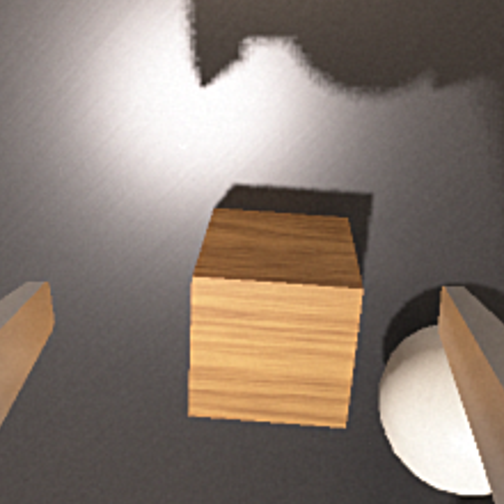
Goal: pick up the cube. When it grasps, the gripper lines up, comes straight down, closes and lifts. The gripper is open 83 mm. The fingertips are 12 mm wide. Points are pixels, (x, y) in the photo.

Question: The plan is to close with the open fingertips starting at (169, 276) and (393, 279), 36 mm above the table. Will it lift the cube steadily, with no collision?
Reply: Yes
